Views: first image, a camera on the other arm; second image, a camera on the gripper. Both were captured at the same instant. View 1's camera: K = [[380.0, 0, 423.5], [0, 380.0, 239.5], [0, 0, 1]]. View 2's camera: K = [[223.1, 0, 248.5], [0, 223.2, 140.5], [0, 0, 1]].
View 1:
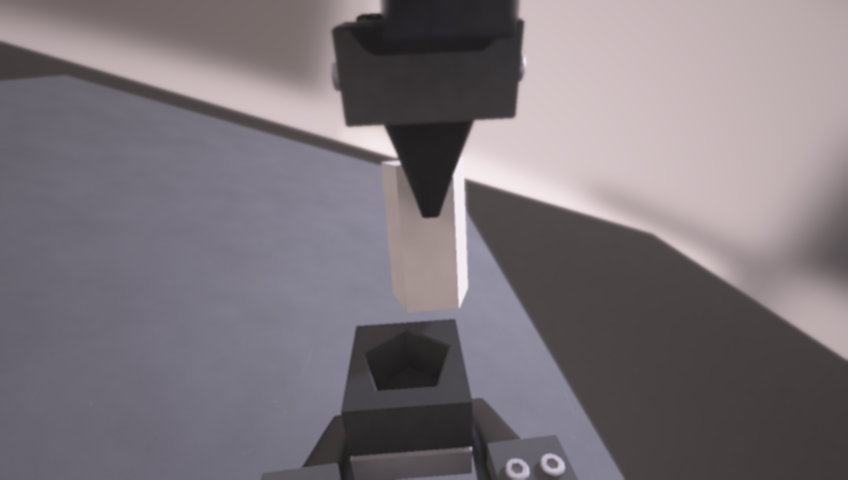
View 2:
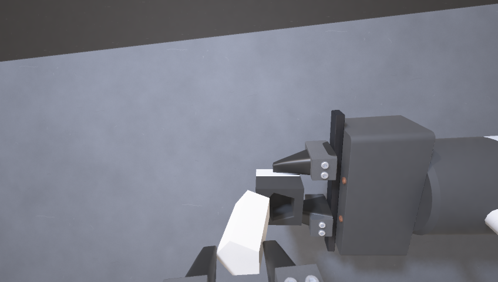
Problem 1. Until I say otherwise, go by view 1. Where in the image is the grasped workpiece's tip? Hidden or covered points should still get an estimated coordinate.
(431, 295)
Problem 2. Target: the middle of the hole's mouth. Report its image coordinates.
(406, 358)
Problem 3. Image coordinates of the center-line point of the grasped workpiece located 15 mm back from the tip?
(428, 251)
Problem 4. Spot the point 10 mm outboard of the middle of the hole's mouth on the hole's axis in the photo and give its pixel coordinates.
(403, 330)
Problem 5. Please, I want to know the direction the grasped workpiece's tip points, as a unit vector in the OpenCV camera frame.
[0.06, 0.96, 0.27]
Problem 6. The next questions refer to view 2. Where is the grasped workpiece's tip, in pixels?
(254, 205)
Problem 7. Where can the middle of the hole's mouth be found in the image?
(279, 207)
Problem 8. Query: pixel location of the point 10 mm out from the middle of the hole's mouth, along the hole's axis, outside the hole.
(280, 217)
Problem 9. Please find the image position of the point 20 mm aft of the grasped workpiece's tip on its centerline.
(248, 227)
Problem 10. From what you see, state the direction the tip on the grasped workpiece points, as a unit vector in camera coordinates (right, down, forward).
[0.20, -0.38, 0.90]
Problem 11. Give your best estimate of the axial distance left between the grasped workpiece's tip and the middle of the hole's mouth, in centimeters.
0.91 cm
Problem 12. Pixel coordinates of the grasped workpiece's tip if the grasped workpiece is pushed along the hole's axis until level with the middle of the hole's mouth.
(254, 197)
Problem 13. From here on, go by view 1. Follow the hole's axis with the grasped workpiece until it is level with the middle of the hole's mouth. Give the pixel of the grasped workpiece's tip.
(432, 318)
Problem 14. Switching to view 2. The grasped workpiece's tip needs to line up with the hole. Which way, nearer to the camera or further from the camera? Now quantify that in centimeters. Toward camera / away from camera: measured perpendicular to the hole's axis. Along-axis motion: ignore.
Further, 0.93 cm
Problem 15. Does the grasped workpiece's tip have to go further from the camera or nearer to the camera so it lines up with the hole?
Further
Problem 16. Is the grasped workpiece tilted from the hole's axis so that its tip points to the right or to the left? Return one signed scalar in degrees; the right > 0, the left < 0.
+9
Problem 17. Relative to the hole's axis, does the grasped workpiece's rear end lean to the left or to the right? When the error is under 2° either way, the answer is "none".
Left
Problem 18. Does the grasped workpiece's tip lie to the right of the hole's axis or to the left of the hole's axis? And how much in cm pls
Left, 1.76 cm
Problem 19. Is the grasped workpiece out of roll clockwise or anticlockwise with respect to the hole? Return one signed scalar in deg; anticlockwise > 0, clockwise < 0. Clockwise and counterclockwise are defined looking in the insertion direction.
0
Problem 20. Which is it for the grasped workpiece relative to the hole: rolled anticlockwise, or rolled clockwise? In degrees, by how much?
0°
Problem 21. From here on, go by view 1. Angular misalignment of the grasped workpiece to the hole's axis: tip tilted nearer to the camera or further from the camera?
Nearer
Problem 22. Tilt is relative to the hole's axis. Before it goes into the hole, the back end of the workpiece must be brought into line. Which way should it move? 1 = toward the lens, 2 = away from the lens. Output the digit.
1
